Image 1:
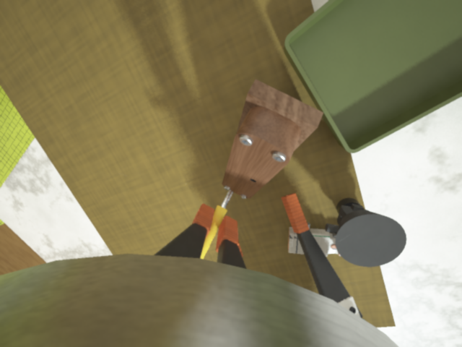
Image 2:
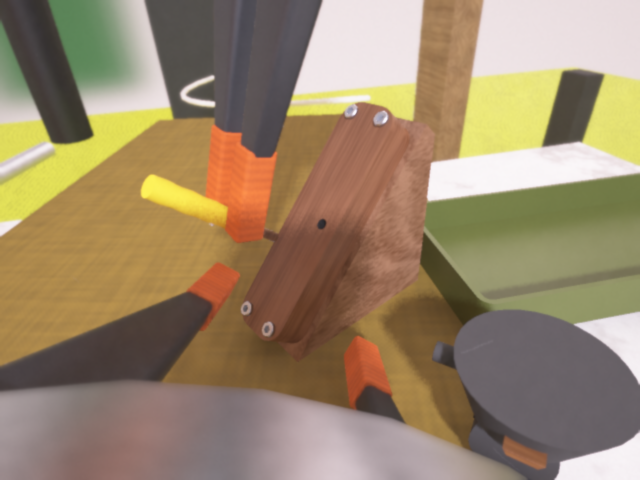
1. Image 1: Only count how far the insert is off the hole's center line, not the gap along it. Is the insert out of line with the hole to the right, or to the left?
left
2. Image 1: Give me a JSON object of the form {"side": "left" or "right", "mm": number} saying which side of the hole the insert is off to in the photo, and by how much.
{"side": "left", "mm": 10.3}
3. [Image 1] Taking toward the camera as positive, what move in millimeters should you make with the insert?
12.8 mm
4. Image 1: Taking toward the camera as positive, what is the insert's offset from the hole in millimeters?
-12.8 mm
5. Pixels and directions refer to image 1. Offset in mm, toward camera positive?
-12.8 mm
